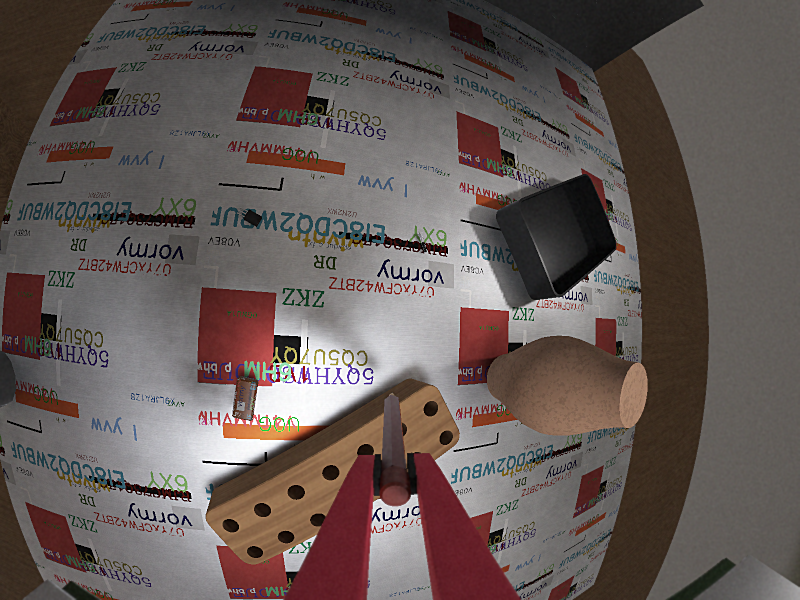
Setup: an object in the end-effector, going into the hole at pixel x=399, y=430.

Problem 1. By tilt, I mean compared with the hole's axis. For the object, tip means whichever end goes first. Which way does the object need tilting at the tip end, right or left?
Left
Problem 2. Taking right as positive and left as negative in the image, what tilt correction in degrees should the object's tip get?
-20.1°
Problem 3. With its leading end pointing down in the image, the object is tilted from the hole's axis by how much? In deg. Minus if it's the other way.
-4.4
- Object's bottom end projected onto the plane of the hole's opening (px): (391, 393)
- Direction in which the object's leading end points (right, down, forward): [-0.03, 0.01, 1.00]
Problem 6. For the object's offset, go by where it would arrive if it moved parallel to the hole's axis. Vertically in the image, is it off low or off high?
High
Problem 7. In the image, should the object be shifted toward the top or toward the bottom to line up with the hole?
Toward the bottom
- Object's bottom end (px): (391, 393)
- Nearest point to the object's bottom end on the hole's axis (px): (399, 430)
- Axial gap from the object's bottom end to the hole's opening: 0.3 mm
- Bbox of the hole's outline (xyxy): [391, 422, 407, 438]
